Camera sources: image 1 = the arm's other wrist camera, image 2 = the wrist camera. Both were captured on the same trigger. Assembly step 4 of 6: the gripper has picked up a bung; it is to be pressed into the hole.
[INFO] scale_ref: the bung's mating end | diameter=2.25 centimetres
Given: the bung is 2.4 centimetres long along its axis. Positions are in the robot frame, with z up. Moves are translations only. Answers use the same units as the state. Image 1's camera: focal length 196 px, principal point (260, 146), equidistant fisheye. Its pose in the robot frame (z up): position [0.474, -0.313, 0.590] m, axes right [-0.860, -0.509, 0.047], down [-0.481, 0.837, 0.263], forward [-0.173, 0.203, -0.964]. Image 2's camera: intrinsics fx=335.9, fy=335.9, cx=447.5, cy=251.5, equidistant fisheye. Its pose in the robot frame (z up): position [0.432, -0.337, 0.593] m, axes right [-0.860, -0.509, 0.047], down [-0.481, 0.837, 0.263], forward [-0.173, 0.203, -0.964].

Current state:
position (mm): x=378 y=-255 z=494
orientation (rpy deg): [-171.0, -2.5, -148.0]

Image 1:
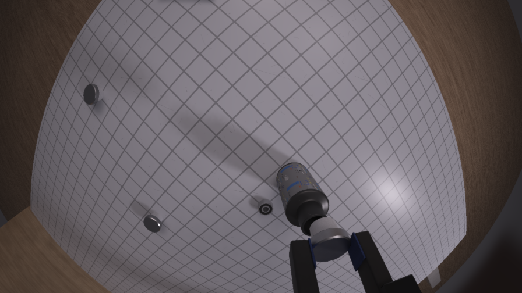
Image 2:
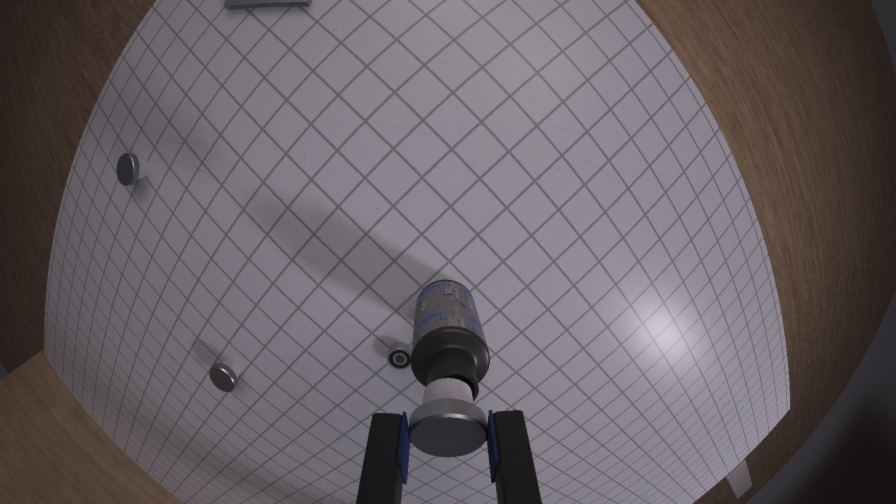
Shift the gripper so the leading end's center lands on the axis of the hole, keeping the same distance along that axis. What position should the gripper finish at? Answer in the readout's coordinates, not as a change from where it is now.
x=364 y=-240 z=494
